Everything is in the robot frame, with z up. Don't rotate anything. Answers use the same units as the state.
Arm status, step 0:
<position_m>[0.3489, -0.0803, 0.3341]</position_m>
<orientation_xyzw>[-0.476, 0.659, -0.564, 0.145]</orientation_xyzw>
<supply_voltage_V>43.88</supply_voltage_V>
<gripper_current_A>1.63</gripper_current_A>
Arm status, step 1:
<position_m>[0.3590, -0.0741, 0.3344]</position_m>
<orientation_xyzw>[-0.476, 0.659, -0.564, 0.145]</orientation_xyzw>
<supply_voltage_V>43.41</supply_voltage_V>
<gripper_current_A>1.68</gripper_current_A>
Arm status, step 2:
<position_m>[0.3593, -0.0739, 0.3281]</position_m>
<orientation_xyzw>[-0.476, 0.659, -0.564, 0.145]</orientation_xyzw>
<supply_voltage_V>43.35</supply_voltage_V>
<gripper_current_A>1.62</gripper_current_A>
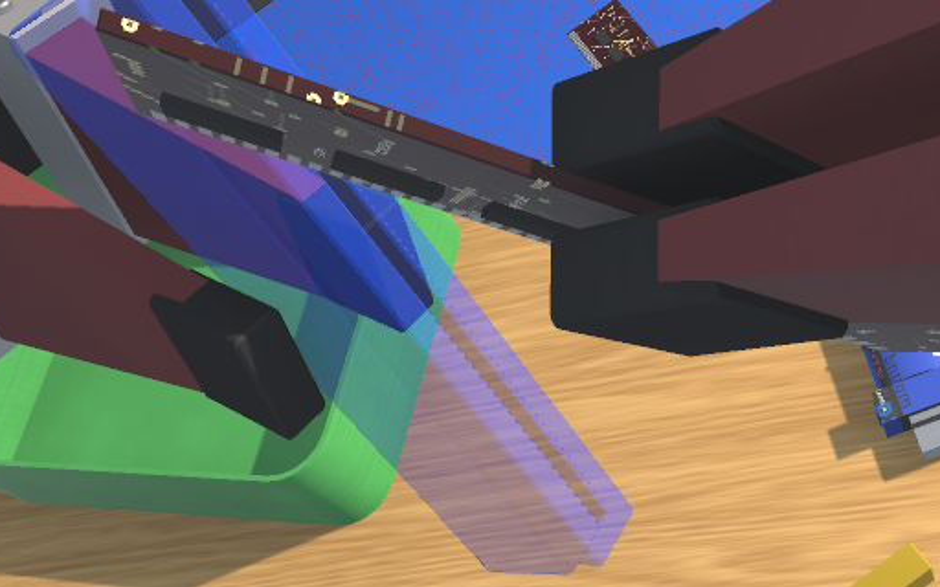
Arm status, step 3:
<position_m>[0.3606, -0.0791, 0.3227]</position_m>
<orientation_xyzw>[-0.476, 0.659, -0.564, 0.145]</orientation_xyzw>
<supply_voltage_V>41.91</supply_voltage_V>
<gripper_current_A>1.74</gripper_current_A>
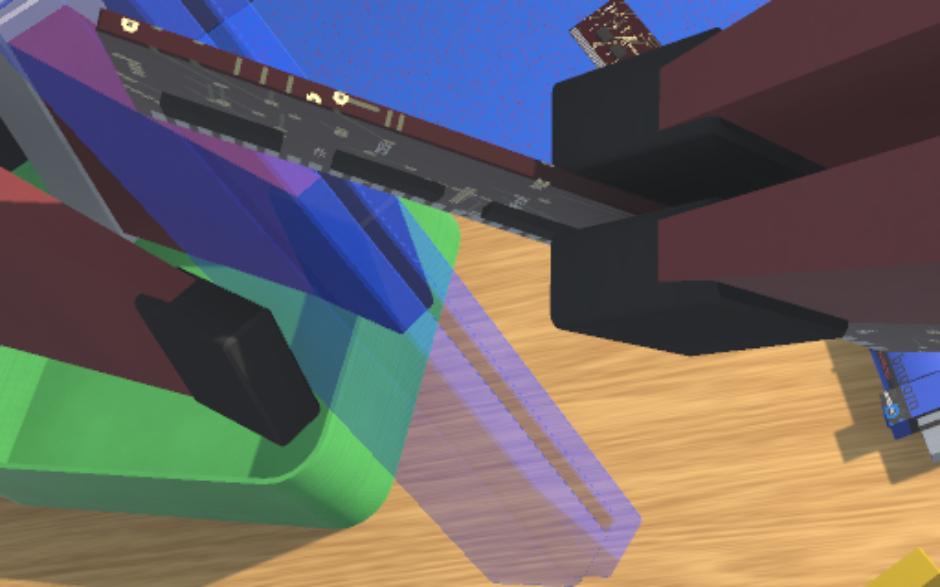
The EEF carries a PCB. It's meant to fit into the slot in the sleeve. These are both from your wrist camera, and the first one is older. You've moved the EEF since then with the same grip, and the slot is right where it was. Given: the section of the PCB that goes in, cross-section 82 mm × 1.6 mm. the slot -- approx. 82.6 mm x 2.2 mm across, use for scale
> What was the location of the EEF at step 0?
[0.3489, -0.0803, 0.3341]

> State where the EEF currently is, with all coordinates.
[0.3606, -0.0791, 0.3227]
